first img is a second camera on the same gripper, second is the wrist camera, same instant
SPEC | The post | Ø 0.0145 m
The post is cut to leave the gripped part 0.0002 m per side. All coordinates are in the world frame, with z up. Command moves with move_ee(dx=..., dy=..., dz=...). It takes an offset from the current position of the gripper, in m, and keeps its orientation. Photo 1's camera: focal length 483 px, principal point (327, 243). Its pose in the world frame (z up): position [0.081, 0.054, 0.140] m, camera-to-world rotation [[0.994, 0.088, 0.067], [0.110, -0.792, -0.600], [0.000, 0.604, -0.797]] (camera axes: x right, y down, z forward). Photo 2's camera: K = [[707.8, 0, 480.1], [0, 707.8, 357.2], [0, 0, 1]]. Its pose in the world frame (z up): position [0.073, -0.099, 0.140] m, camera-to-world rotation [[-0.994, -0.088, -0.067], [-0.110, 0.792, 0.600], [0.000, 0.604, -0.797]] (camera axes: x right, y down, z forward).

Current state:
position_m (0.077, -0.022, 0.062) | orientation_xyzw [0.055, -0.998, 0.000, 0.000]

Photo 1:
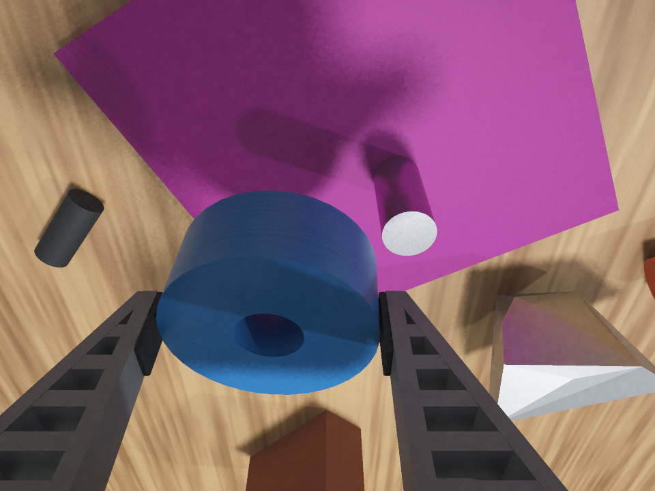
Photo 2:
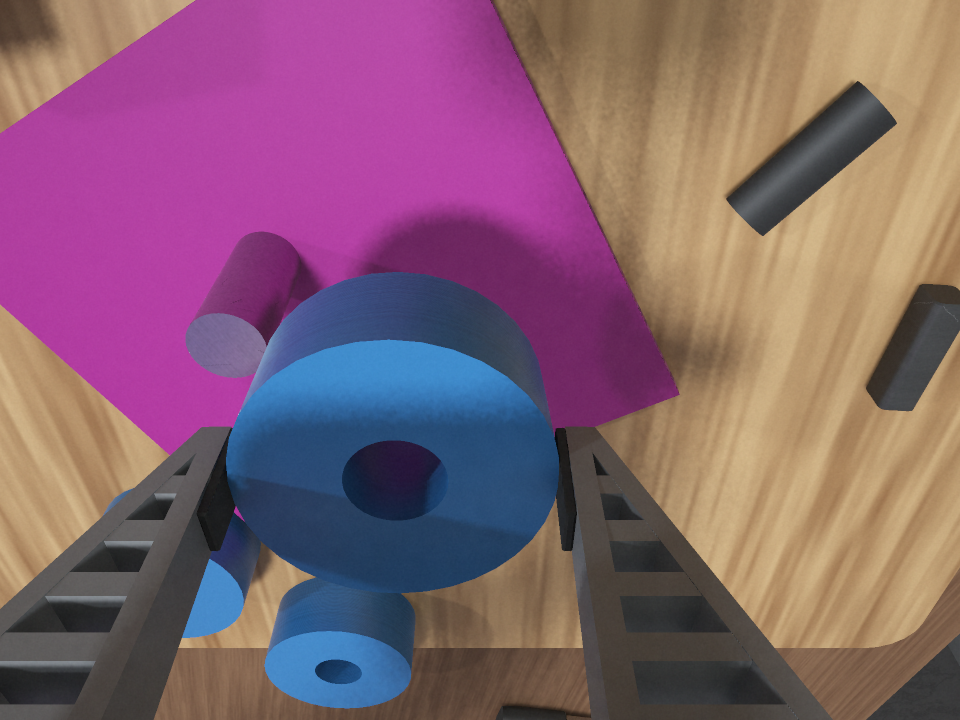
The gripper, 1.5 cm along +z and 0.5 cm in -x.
move_ee(dx=-0.005, dy=0.000, dz=0.015)
